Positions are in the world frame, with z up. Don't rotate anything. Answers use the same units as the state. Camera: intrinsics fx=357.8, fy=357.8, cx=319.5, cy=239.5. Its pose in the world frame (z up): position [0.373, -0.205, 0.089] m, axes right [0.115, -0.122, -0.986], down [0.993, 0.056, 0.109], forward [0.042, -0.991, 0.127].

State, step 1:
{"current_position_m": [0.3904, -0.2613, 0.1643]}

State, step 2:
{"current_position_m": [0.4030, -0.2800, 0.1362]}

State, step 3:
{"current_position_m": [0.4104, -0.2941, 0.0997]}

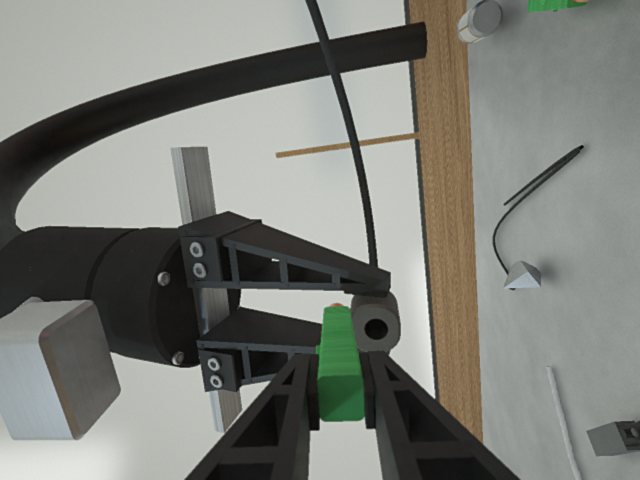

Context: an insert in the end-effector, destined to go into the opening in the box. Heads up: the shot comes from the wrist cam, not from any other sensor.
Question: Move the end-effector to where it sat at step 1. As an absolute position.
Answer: [0.3904, -0.2613, 0.1643]
